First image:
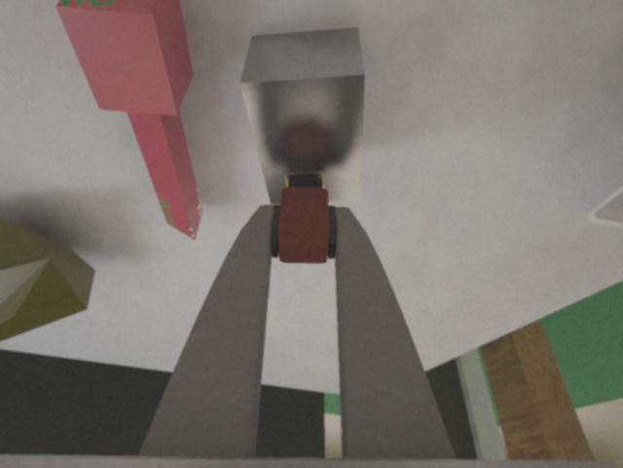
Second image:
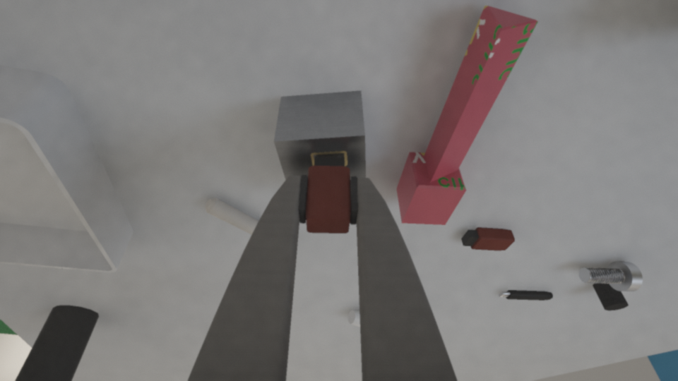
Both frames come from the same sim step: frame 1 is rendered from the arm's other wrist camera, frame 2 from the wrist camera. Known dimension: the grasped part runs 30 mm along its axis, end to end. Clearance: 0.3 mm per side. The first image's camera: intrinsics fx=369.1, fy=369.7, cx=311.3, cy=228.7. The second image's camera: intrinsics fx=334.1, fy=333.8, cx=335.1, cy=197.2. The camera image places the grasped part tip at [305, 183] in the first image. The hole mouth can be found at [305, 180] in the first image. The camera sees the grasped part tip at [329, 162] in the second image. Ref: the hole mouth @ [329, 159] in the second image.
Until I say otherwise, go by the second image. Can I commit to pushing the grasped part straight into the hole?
No. Roll the grasped part 7 degrees anticlockwise, as seen from its rear end. Then guide it straight in.

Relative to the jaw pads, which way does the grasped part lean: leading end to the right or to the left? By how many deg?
0 degrees
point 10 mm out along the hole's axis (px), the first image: [304, 201]
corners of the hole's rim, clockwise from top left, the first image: [287, 175], [321, 173], [322, 186], [289, 188]
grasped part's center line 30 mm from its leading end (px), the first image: [303, 254]
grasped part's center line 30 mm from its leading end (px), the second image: [327, 225]
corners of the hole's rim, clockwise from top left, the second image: [313, 154], [344, 152], [345, 164], [315, 166]
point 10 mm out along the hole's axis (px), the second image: [329, 178]
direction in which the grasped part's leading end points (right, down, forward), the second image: [0.01, -0.79, 0.62]
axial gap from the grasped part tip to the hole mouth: 1.5 mm
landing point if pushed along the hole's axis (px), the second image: [329, 159]
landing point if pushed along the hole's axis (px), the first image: [305, 180]
